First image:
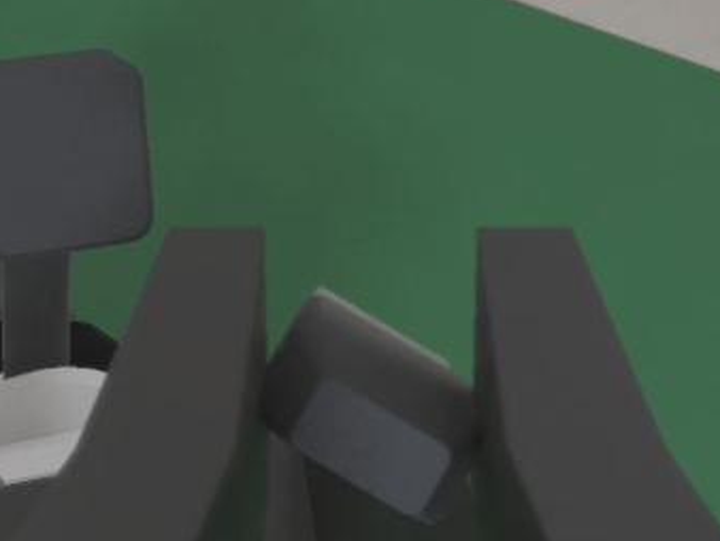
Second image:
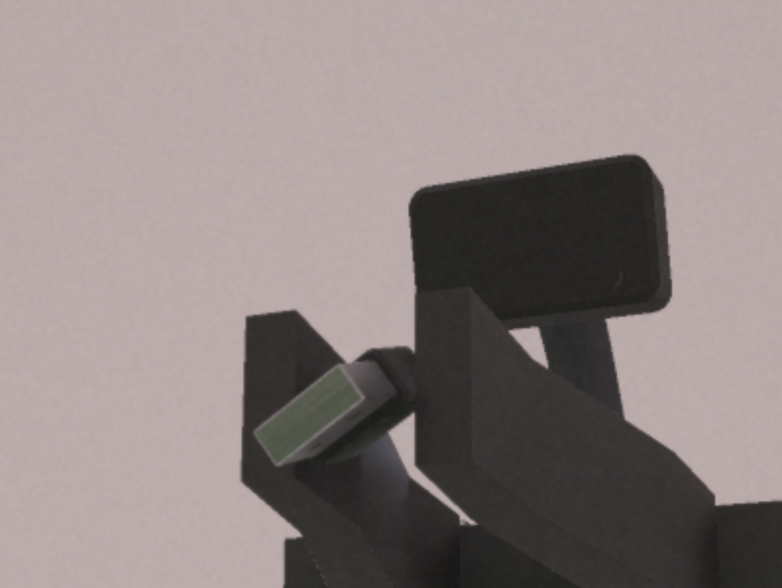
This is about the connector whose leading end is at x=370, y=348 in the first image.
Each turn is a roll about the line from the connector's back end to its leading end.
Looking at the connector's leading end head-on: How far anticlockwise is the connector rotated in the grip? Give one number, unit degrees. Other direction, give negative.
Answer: 30
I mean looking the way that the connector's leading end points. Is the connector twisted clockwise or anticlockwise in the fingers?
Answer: Clockwise
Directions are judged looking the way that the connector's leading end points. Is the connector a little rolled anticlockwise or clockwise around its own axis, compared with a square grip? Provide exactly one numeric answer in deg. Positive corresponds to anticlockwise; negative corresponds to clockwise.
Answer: -30
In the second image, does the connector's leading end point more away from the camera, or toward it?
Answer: Toward
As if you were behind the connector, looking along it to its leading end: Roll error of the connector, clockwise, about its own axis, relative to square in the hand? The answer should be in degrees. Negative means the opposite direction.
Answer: 30
